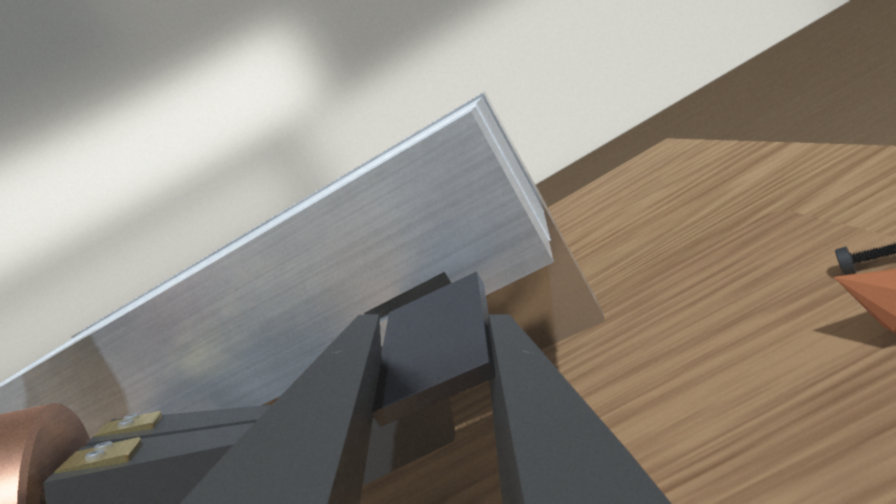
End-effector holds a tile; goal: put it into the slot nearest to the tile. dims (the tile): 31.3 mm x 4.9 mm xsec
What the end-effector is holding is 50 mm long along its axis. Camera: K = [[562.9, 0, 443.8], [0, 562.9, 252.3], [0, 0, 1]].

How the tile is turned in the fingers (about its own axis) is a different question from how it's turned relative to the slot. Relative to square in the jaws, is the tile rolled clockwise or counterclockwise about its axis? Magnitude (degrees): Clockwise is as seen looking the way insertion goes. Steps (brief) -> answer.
Across its leading end, its midline runs from [392, 318] to [480, 277]
Square in the fingers, that would run from [386, 298] to [485, 298]
So it's rolled about 28° counterclockwise
So: counterclockwise, 28°
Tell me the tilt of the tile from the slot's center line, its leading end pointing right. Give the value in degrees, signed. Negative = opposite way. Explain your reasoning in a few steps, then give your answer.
Leading end at [435, 298]
30 mm back along its center line: [434, 349]
If it were straight, that would be at [422, 342]
The difference has a component of 14.2 px right
At about 3.76 px/mm, that's 14.2 / 3.76 = 3.8 mm
Its back end leans asin(3.8 / 30) = 7° that way, so its leading end points left
So: -7
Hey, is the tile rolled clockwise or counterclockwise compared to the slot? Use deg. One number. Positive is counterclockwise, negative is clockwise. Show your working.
Across its leading end, its midline runs from [392, 318] to [480, 277]
Matched to the slot, that would run from [394, 320] to [479, 275]
So it's rolled about 3° clockwise
So: -3
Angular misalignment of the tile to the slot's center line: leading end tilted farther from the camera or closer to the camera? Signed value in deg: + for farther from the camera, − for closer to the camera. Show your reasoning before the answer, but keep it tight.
If it were straight, the tile would be seen about 24° from end-on
It's seen about 27° from end-on
Its back end leans 27 - 24 = 3° farther from the camera, so its leading end points closer to the camera
So: -3
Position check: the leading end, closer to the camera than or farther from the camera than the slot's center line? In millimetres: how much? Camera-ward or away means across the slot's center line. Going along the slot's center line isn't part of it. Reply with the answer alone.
closer, 7.4 mm
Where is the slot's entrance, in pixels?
[407, 299]
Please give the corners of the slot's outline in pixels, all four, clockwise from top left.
[363, 313], [444, 271], [453, 285], [372, 326]
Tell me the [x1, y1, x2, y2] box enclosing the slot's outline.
[363, 271, 453, 326]
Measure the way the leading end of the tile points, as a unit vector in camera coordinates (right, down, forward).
[0.00, -0.38, 0.92]
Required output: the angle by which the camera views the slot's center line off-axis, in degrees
25°
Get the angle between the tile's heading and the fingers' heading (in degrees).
0°
